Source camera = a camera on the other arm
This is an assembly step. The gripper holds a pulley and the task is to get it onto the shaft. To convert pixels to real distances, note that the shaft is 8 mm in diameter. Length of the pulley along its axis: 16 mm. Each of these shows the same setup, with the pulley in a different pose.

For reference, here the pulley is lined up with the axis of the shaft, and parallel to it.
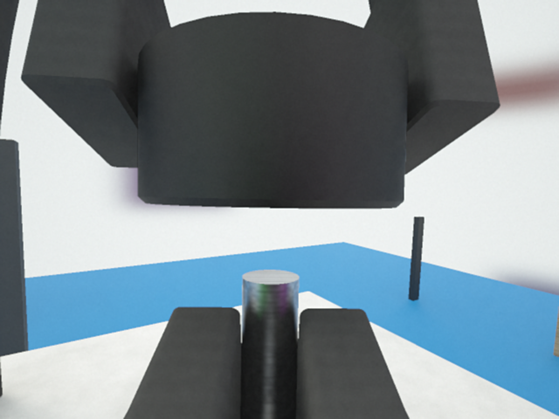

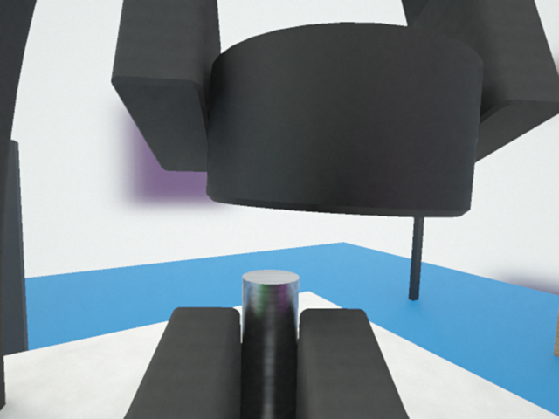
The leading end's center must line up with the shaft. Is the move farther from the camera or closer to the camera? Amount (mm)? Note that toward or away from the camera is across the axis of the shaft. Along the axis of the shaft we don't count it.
1 mm closer

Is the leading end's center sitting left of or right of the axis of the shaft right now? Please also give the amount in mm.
8 mm right

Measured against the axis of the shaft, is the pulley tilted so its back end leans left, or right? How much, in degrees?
2° right

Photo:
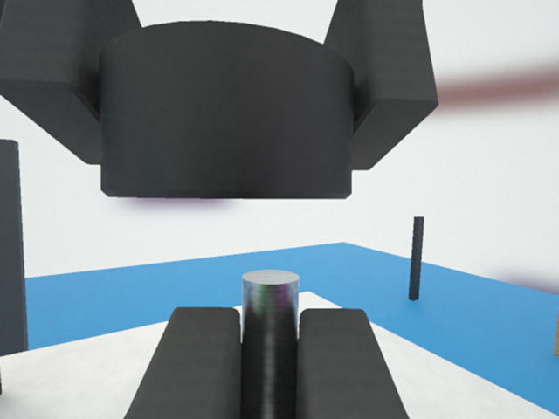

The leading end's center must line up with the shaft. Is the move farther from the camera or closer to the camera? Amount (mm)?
3 mm closer

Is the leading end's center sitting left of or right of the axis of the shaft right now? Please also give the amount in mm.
6 mm left

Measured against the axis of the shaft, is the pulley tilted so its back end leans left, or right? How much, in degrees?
0°

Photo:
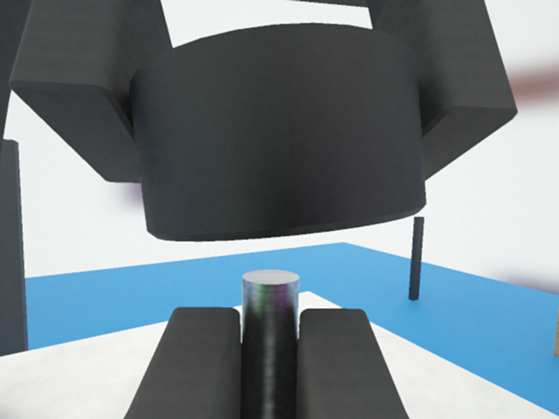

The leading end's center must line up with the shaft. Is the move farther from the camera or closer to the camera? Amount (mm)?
2 mm farther

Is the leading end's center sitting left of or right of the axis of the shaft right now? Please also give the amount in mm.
2 mm right

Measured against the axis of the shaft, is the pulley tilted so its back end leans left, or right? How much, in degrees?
7° left

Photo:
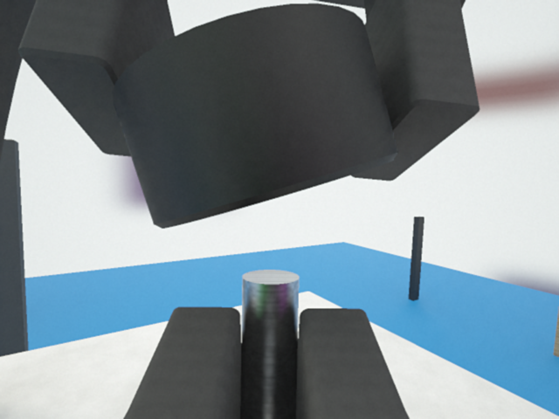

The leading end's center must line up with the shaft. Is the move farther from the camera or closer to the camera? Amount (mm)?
2 mm closer

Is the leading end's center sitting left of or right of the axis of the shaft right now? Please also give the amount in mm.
1 mm right

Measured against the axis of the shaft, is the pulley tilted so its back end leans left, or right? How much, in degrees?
18° left

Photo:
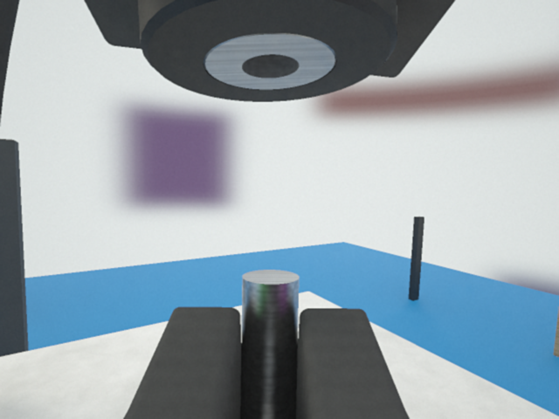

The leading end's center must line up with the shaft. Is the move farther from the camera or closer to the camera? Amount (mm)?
2 mm closer

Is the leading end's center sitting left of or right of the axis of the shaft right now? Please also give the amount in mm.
1 mm left

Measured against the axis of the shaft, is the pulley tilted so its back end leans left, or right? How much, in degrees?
3° left

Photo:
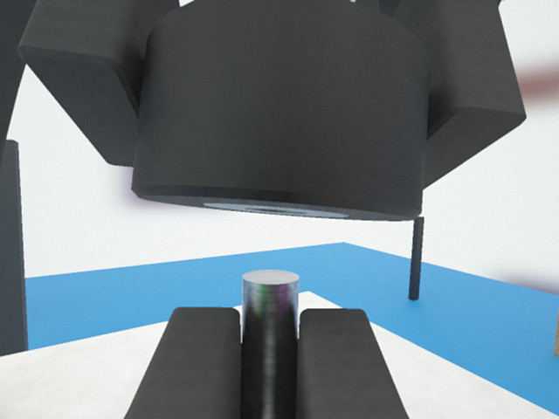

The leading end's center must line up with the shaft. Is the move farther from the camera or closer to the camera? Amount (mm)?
3 mm farther

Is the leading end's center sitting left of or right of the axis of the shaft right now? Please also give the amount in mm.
1 mm right

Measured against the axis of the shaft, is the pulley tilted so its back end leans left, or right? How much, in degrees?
4° right

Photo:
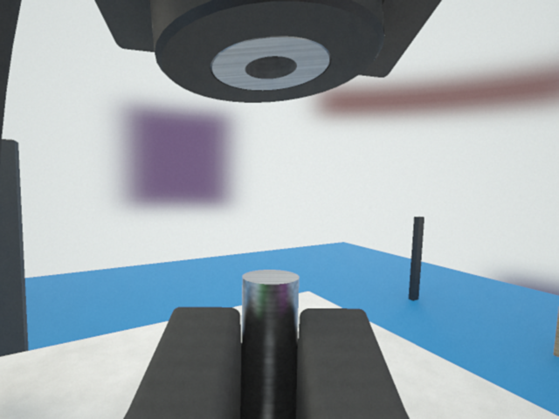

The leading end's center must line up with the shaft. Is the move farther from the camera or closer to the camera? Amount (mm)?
7 mm closer

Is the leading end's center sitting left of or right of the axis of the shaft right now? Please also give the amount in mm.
1 mm left

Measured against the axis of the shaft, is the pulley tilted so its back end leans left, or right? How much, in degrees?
6° left
